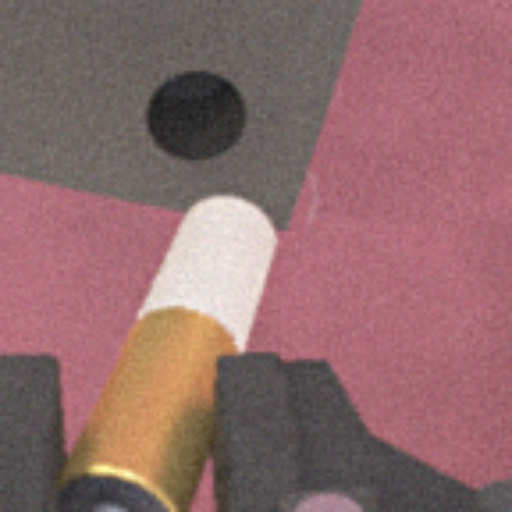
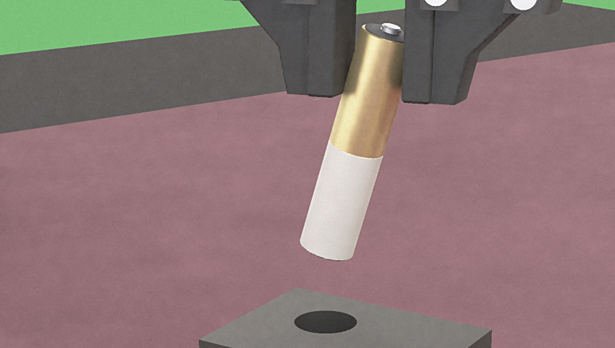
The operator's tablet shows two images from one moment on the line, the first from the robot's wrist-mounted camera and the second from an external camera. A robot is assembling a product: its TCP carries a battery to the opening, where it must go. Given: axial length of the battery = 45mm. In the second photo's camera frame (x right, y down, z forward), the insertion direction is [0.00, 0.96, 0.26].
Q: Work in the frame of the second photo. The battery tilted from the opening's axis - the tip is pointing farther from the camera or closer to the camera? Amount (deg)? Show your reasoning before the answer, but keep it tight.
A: If it were straight, the battery would be seen about 72° from end-on
It's seen about 67° from end-on
Its tail end leans 72 - 67 = 5° closer to the camera, so its tip points farther from the camera
So: farther, 5 deg
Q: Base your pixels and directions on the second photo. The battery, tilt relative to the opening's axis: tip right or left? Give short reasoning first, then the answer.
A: Tip at [326, 249]
30 mm back along its center line: [368, 104]
If it were straight, that would be at [326, 95]
The difference has a component of 42.5 px right
At about 5.42 px/mm, that's 42.5 / 5.42 = 7.8 mm
Its tail end leans asin(7.8 / 30) = 15° that way, so its tip points left
So: left
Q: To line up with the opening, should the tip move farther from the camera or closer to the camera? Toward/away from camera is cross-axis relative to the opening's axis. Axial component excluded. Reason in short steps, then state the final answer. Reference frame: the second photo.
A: The second photo: tip at [326, 249], opening at [325, 321]
The first photo: tip at [228, 236], opening at [196, 116]
Let g be the gap along the axis, d the offset away from the second photo's camera, and s the offset to the right in the second photo
s ≈ 0.1 mm
In the second photo it looks 13.8 mm out along the axis: 0.93 g + 0.37 d = 13.8
In the first photo it looks 13.7 mm out along the axis: 0.43 g + 0.89 d + 0.16 s = 13.7
Solving: g = 10.8 mm, d = 10.2 mm
So: closer
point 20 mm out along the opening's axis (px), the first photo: [208, 202]
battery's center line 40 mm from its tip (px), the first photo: [128, 484]
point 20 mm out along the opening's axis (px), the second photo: [325, 219]
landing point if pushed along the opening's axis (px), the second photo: [325, 302]
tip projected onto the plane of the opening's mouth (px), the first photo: [220, 189]
